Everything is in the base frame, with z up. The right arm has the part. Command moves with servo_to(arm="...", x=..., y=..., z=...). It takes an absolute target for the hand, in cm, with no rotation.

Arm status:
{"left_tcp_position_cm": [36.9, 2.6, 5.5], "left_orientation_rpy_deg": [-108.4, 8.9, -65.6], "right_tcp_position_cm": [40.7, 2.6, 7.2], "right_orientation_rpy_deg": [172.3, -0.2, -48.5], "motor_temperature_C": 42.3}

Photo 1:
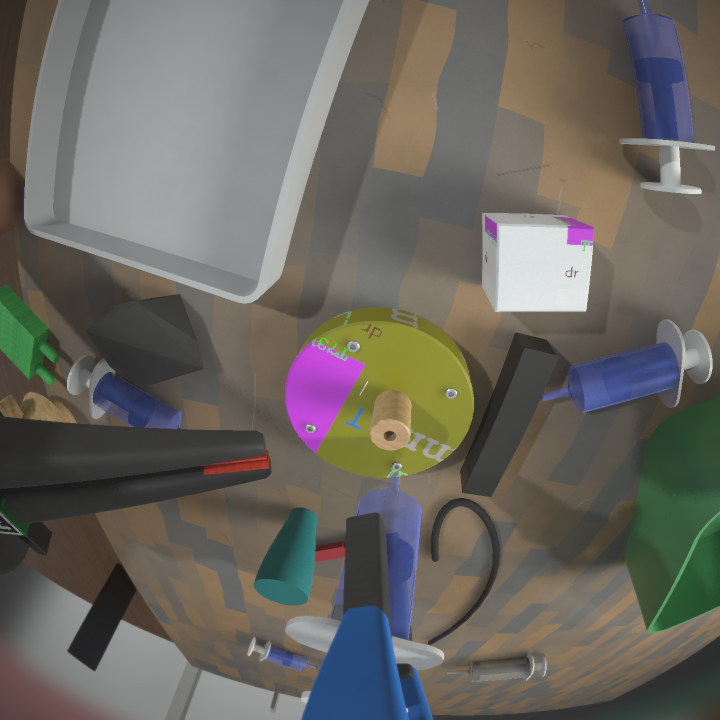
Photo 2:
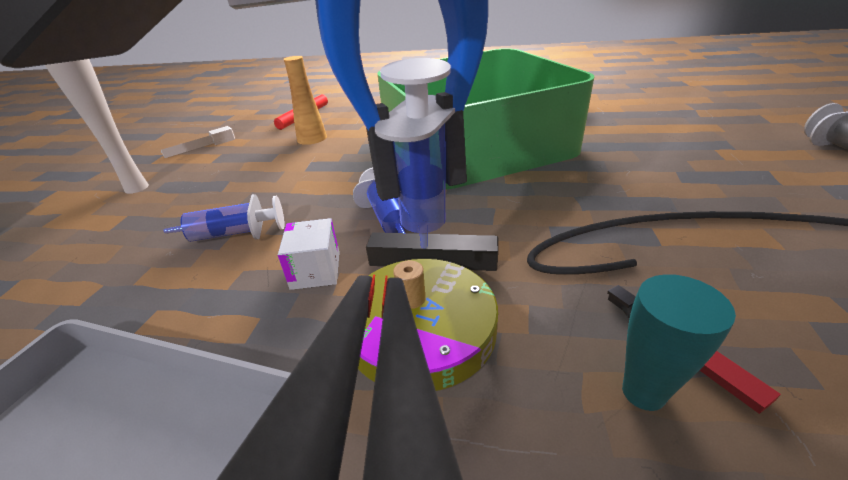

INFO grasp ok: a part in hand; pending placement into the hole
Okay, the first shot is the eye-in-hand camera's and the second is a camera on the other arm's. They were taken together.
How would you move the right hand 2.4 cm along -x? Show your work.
Now at [40.7, 2.6, 7.2]
Move by [-2.4, 0.0, 0.0]
x: 40.7 - 2.4 = 38.3
y: 2.6 + 0.0 = 2.6
z: 7.2 + 0.0 = 7.2
Final answer: servo_to(arm="right", x=38.3, y=2.6, z=7.2)
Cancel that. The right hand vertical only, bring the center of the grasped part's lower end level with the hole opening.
servo_to(arm="right", x=40.7, y=2.6, z=6.2)
